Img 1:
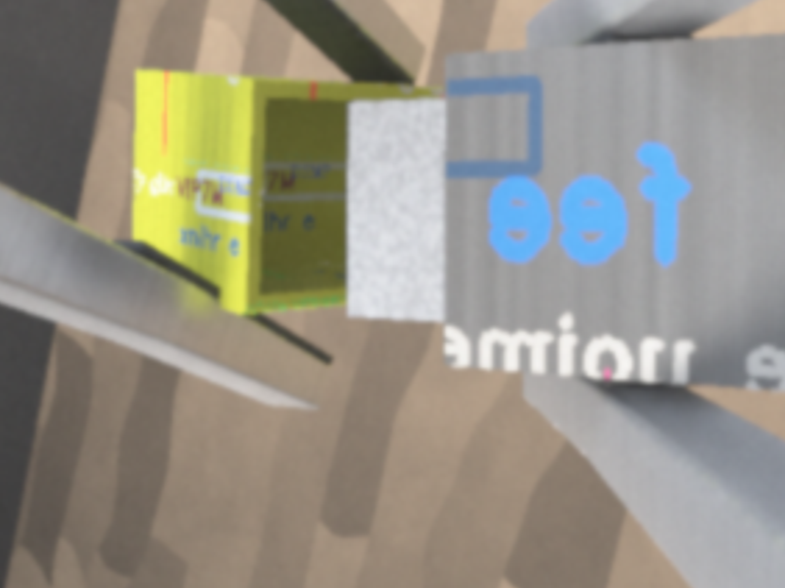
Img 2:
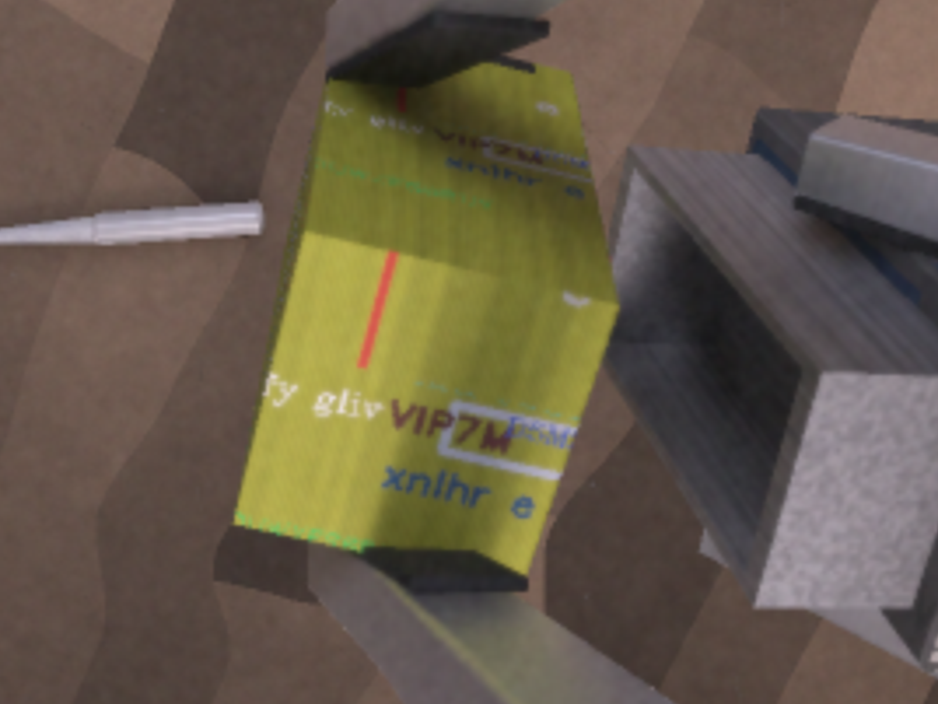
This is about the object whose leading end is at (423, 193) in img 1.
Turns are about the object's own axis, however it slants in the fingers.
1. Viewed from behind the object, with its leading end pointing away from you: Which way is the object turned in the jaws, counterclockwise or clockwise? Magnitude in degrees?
27° clockwise
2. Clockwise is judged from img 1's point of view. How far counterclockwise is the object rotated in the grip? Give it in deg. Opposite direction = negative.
27
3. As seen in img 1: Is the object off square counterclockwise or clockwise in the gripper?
counterclockwise
